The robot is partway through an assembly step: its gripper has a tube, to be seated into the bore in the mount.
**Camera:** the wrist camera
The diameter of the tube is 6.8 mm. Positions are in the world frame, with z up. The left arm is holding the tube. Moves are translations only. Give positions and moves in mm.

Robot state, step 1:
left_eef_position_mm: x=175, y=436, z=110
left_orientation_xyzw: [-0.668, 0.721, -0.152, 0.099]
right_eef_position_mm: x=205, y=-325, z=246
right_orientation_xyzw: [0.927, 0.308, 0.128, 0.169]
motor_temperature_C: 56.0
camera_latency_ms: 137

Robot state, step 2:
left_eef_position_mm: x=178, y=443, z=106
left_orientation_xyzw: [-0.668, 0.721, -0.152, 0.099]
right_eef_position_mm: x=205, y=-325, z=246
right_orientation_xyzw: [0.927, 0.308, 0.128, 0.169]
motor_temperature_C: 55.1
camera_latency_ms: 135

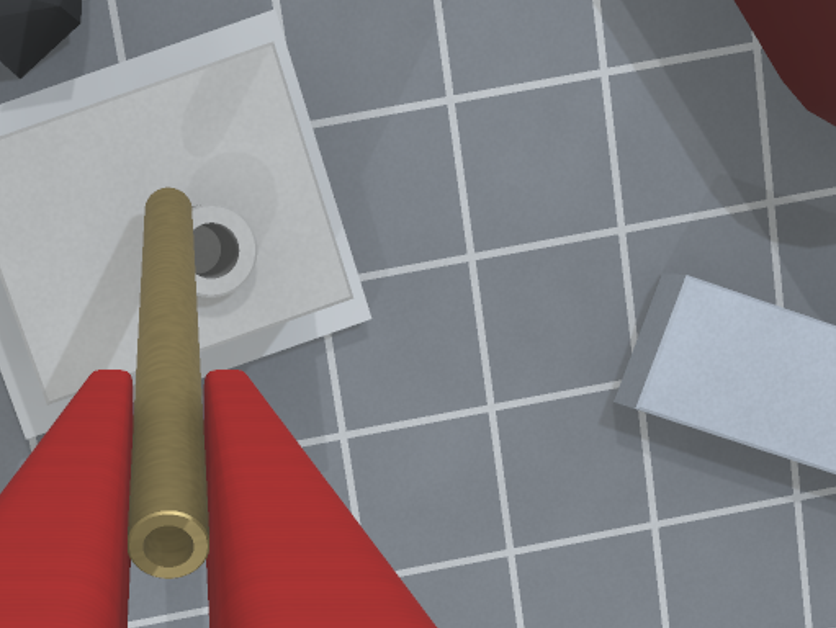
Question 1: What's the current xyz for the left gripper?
x=178, y=443, z=106
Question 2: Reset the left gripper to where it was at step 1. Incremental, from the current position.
x=-3, y=-7, z=4
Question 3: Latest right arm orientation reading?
[0.927, 0.308, 0.128, 0.169]
